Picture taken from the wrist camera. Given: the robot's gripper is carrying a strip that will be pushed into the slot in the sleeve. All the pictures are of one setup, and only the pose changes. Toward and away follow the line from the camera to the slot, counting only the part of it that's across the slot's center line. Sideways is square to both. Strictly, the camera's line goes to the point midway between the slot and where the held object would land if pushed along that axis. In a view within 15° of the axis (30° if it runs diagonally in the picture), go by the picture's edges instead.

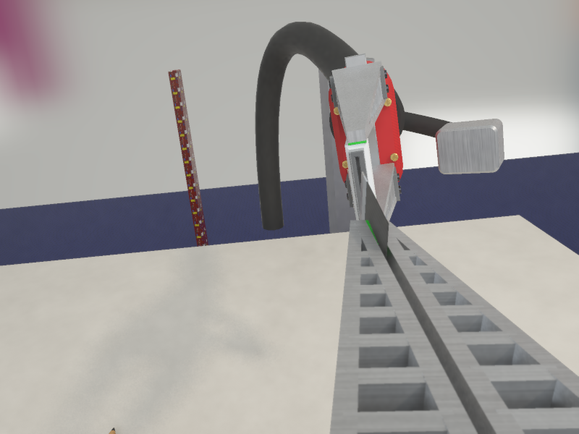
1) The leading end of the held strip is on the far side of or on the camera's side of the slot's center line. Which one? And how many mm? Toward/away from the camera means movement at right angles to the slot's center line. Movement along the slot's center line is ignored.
2.0 mm to the camera's side
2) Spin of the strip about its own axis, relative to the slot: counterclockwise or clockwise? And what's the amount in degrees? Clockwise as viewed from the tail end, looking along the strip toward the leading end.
10.0° clockwise
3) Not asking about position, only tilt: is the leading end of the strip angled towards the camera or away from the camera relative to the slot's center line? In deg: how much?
2.4° towards
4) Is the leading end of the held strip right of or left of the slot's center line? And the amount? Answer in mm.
0.3 mm left
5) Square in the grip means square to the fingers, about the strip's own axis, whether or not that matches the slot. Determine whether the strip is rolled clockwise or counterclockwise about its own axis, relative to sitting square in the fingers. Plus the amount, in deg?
0.0°
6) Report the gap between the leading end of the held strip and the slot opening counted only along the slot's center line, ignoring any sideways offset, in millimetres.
27.6

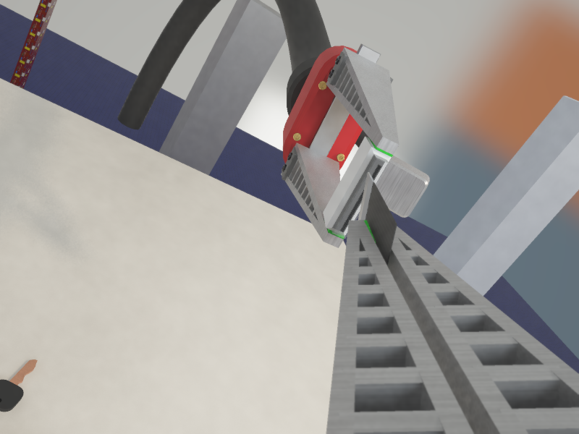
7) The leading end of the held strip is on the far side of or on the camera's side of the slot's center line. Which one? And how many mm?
4.7 mm to the camera's side
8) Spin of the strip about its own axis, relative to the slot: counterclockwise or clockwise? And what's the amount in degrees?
18.1° counterclockwise
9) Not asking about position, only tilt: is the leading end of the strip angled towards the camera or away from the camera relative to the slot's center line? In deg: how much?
1.5° away
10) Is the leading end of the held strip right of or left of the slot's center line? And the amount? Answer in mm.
1.6 mm left
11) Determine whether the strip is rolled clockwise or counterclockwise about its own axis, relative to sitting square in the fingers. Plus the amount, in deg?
8.6° clockwise
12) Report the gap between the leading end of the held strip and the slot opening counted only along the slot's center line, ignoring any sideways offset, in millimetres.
21.1

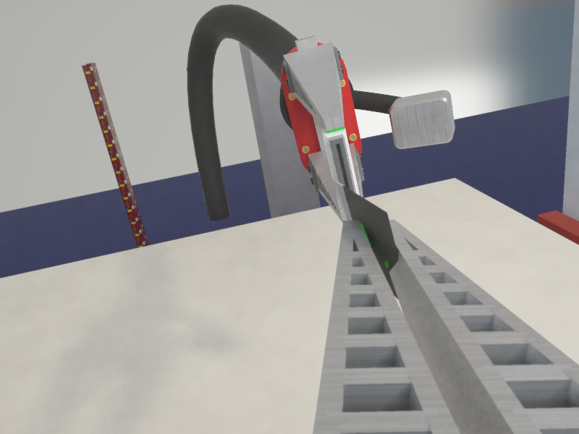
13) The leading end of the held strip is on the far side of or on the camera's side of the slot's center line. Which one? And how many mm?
2.5 mm to the far side
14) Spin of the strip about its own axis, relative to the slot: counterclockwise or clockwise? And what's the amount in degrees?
2.4° counterclockwise
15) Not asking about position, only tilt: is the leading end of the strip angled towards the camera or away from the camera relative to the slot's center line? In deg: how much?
2.2° away
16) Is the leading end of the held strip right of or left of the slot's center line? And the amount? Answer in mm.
4.7 mm left
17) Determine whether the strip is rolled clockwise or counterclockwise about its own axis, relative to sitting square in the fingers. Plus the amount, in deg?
16.6° counterclockwise
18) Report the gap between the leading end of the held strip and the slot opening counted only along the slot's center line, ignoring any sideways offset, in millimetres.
27.6

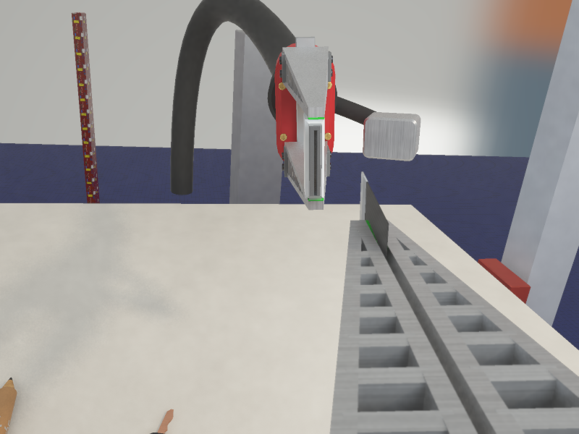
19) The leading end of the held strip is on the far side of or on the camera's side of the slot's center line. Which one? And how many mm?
3.7 mm to the far side
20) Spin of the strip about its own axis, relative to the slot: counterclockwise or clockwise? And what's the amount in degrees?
0.0°
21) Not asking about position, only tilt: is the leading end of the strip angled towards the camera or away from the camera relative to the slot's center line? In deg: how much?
0.0°
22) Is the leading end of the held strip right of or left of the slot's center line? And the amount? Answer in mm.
10.7 mm right
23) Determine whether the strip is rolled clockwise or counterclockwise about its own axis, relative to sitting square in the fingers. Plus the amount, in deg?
0.0°
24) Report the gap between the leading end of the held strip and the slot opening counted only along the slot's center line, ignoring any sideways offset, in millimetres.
56.4

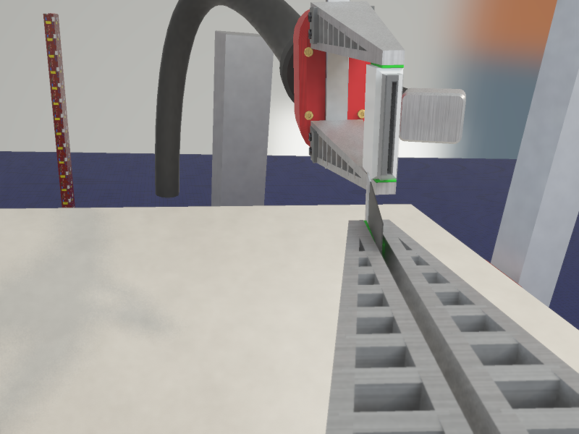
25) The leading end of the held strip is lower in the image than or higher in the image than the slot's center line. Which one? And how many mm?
26.4 mm lower
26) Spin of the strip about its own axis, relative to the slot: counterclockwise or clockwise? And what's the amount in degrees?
0.0°
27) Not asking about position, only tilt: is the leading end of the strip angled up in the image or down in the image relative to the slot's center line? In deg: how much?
0.7° up
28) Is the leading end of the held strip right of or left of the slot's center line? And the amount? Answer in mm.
7.5 mm left
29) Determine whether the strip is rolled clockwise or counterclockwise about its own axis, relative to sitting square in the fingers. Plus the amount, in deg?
0.0°
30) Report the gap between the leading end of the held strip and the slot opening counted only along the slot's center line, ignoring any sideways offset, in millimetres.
4.1

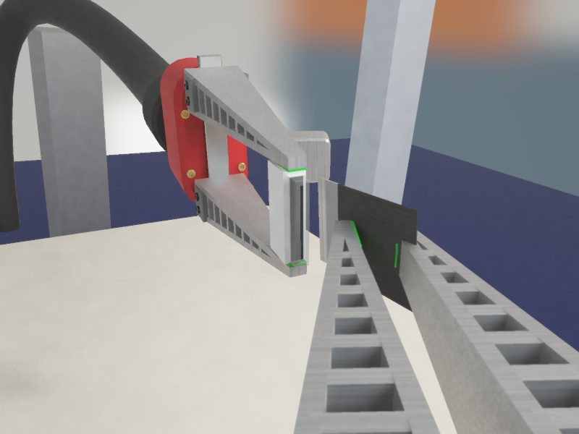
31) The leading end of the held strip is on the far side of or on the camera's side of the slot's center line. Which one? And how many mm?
5.1 mm to the camera's side
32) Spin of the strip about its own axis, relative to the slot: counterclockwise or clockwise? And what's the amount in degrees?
0.0°
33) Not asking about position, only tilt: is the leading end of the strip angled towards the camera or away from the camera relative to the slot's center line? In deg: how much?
3.6° towards
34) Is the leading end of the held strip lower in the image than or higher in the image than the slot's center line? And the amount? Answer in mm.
5.3 mm higher
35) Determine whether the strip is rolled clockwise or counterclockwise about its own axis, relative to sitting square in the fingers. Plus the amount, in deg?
2.0° counterclockwise
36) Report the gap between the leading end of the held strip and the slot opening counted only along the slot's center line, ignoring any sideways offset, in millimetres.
12.9

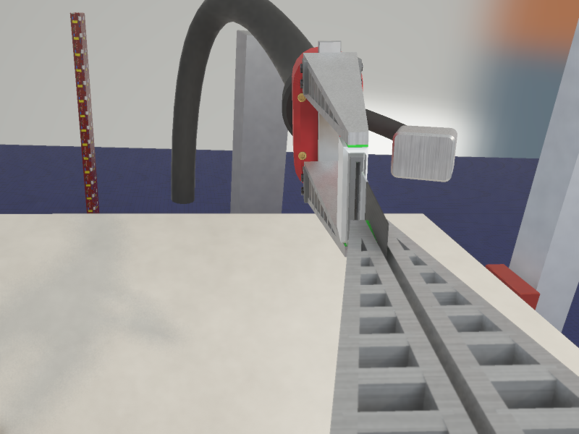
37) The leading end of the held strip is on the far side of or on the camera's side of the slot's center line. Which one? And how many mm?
0.0 mm
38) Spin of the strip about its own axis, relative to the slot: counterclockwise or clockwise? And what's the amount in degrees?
0.0°
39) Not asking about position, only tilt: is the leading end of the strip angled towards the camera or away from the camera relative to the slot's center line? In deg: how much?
0.0°
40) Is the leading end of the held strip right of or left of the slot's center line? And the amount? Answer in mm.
0.0 mm
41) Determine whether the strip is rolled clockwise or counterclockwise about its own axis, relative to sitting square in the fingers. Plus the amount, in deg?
0.0°
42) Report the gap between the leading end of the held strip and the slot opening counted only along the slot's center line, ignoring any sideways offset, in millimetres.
9.3

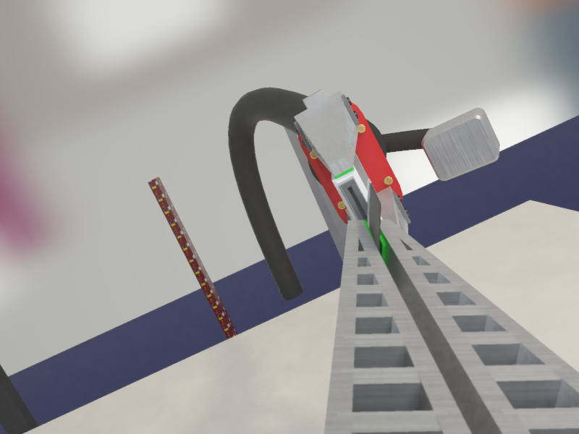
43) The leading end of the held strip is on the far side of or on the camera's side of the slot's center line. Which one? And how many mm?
2.0 mm to the camera's side
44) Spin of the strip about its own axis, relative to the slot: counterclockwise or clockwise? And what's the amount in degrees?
28.6° clockwise
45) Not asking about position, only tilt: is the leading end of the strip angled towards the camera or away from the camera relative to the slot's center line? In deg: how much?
1.8° away
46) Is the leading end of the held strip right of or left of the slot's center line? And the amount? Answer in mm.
0.2 mm left
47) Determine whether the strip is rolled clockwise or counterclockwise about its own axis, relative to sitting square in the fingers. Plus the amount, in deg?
0.4° clockwise
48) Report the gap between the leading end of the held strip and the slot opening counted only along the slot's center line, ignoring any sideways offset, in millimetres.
0.5
